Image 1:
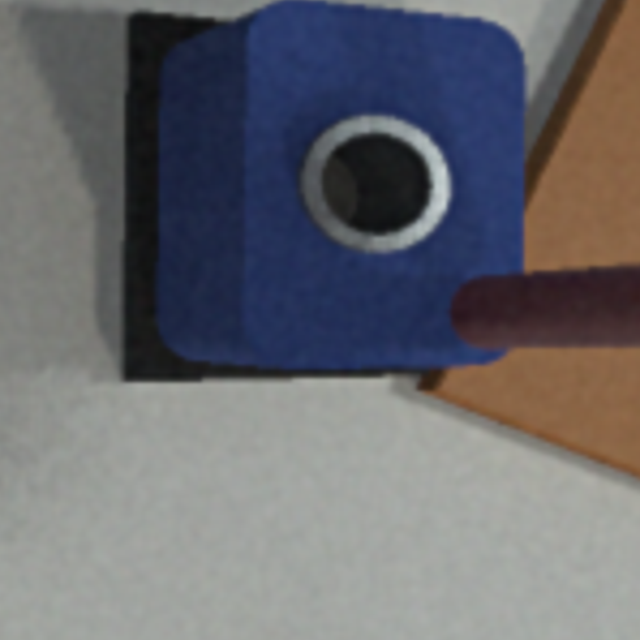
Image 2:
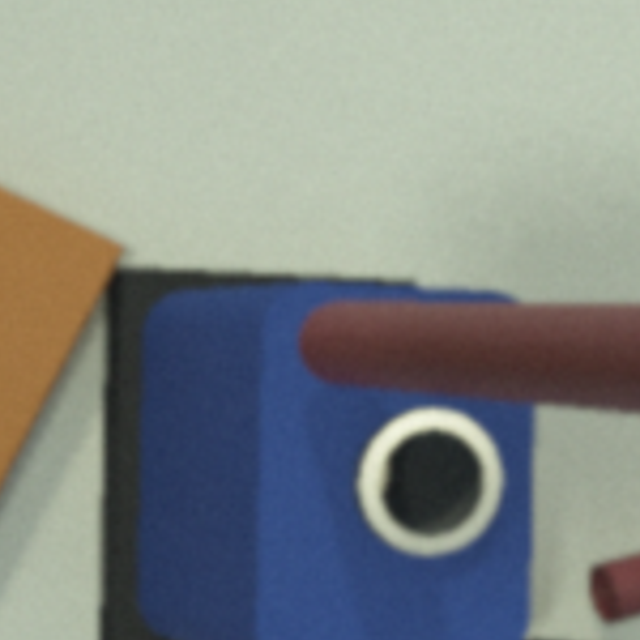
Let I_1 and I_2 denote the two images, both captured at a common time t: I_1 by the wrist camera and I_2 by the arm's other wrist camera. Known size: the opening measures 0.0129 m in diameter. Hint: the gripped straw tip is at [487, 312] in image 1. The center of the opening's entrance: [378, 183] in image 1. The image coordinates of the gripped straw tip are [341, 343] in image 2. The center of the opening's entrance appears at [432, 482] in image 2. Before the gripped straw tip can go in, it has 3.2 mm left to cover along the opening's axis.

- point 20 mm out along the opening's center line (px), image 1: [434, 175]
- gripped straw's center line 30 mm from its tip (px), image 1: [595, 307]
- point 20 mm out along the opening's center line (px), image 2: [506, 490]
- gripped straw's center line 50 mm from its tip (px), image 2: [518, 352]
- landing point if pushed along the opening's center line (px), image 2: [330, 343]
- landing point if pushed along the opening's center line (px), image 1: [478, 312]

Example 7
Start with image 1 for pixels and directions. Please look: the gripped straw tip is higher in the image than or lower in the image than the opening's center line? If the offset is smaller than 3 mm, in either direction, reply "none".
lower

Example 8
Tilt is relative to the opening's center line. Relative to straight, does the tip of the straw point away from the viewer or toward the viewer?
toward

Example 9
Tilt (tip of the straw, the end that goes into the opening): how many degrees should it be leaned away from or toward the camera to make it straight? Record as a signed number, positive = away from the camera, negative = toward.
3°

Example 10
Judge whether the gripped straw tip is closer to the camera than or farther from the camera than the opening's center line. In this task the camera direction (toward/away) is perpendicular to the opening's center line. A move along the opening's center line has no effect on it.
farther

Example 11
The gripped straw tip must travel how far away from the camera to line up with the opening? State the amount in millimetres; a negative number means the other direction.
-10.6

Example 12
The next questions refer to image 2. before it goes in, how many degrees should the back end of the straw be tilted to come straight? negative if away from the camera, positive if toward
-2°
